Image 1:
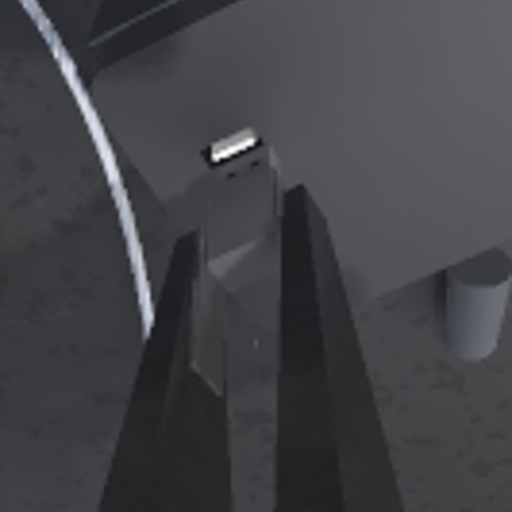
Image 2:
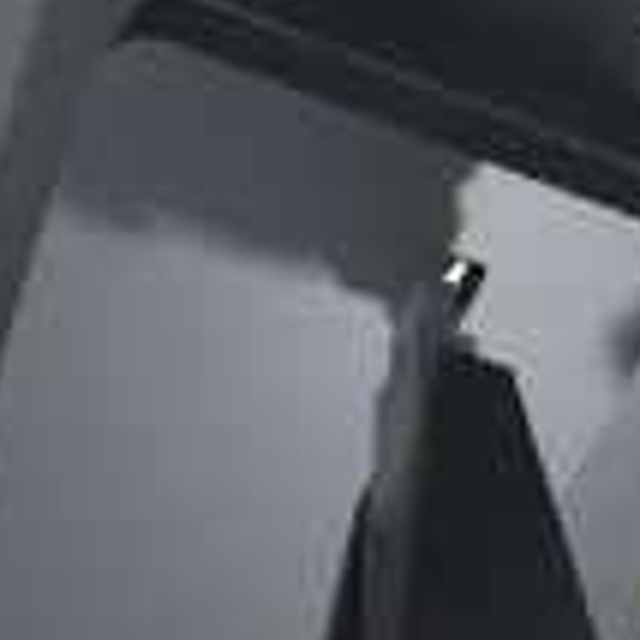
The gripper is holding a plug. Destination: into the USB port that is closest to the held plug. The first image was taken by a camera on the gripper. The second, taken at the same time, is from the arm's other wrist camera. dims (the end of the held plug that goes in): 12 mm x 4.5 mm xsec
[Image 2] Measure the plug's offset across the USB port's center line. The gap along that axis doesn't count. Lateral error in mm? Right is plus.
-4 mm
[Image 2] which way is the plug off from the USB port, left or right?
left
